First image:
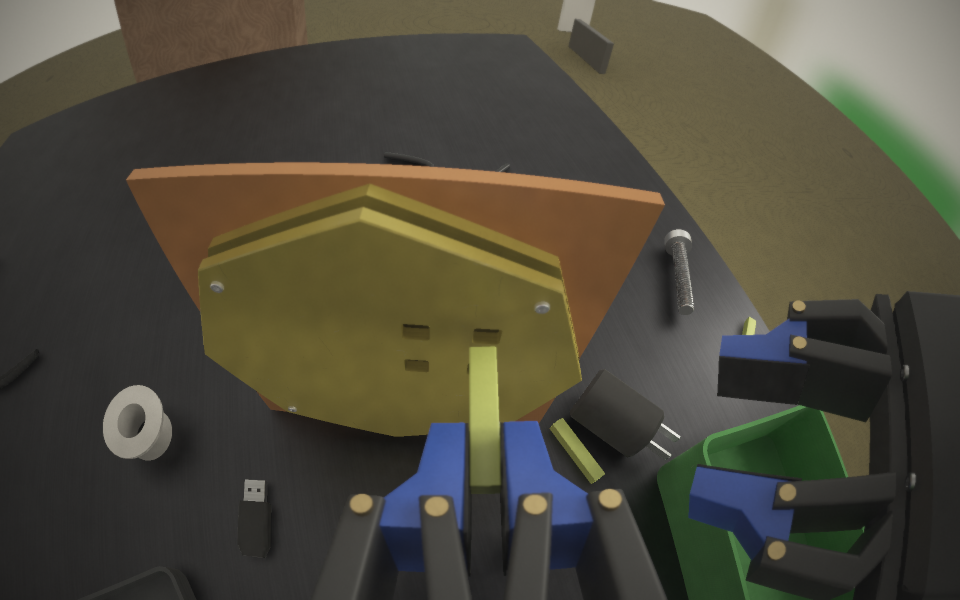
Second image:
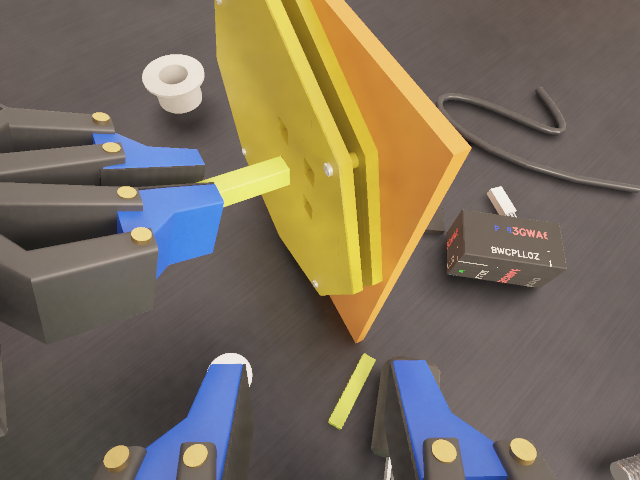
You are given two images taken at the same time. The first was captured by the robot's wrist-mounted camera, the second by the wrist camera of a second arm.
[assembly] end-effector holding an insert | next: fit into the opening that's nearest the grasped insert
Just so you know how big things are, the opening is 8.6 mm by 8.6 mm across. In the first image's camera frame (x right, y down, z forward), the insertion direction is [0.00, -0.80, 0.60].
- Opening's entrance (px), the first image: (486, 336)
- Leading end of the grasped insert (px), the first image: (482, 353)
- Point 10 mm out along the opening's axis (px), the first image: (487, 365)
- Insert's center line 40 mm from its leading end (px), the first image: (485, 490)
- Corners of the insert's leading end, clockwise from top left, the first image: (469, 346), (496, 346), (495, 360), (470, 361)
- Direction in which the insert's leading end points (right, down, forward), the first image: [-0.01, -0.76, 0.65]
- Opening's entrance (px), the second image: (308, 172)
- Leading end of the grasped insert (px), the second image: (285, 170)
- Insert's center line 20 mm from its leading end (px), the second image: (230, 188)
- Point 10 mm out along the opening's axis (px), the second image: (283, 182)
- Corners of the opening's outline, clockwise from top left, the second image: (303, 156), (314, 174), (313, 188), (303, 171)
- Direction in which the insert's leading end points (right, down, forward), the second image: [0.89, -0.35, 0.30]
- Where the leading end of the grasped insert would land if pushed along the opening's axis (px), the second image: (307, 162)
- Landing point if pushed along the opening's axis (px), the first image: (482, 329)

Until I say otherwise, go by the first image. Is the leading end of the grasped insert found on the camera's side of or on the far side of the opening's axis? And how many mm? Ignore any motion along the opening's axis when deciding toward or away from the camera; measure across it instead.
Camera's side, 4.1 mm

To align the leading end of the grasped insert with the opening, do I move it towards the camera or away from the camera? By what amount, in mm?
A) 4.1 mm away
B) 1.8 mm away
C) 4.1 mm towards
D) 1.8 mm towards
A

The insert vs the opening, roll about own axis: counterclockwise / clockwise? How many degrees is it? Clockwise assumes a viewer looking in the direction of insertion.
Counterclockwise, 7 degrees

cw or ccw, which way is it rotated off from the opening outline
ccw

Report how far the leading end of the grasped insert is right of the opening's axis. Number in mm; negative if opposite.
-1.2

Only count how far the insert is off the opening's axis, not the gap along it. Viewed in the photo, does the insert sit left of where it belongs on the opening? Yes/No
Yes

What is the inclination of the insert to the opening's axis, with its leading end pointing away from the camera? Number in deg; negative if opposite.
4

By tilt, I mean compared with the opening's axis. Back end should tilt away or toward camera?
away
